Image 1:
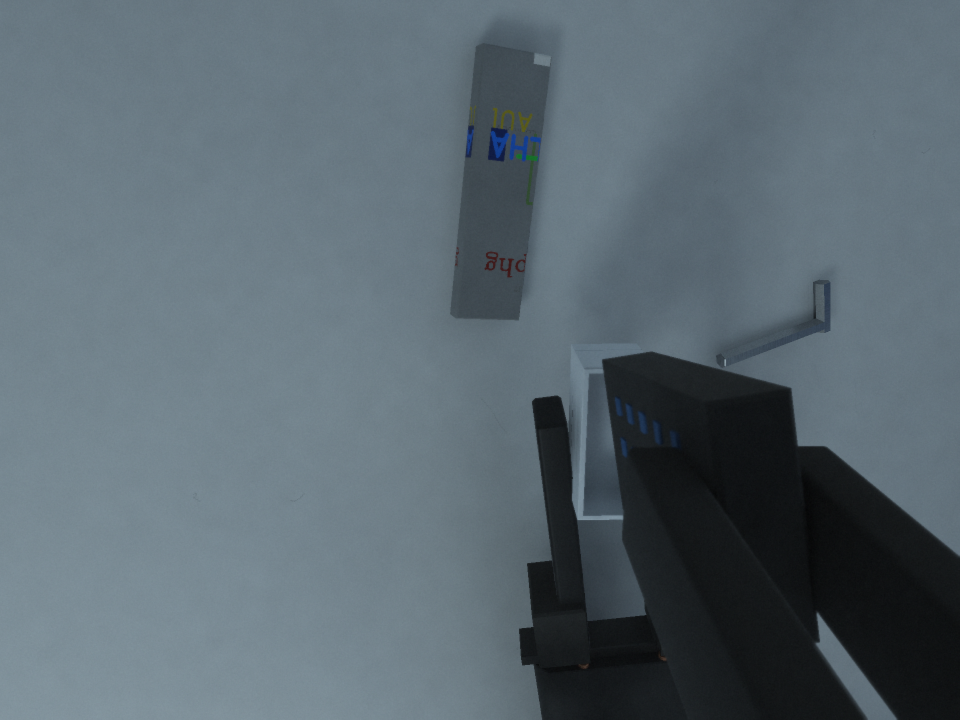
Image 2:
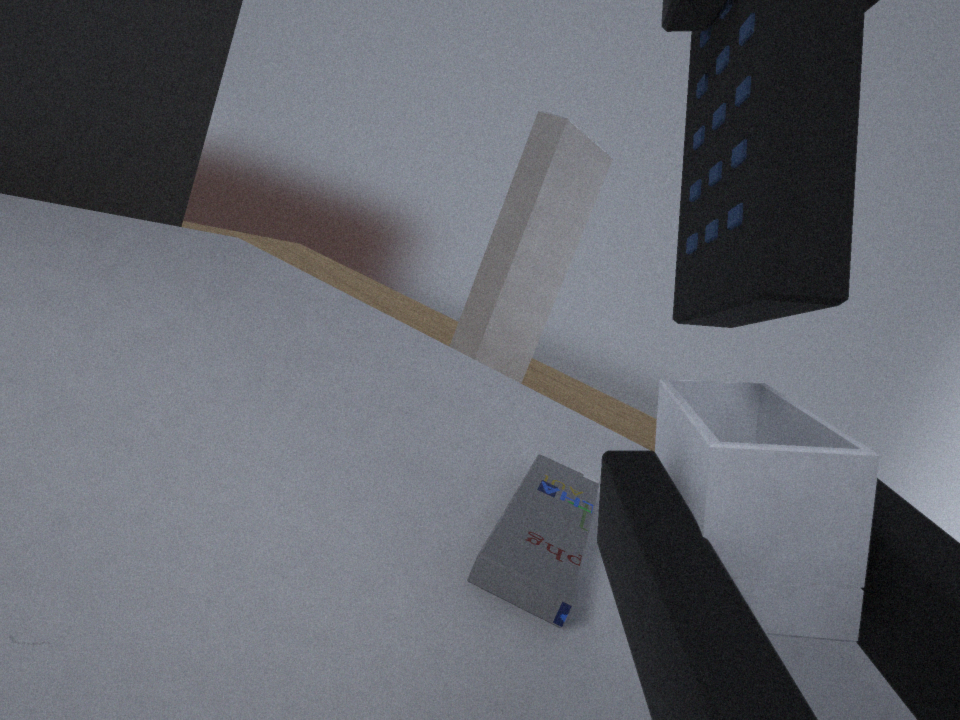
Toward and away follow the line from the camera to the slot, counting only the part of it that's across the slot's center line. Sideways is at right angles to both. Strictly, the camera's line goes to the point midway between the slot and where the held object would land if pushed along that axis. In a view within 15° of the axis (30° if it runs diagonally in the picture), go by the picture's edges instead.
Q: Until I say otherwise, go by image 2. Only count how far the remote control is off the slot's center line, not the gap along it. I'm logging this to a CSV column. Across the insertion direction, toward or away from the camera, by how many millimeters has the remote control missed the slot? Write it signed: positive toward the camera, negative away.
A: -12.9

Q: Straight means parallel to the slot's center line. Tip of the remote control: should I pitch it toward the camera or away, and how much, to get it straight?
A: Away, 11°

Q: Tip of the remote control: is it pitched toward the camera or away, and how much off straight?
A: Toward, 11°

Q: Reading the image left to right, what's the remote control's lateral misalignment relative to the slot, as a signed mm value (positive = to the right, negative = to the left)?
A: -1.2 mm

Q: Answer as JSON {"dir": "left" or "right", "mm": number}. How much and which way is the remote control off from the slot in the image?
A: {"dir": "left", "mm": 1.2}

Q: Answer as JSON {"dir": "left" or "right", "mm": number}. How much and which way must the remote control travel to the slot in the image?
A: {"dir": "right", "mm": 1.2}
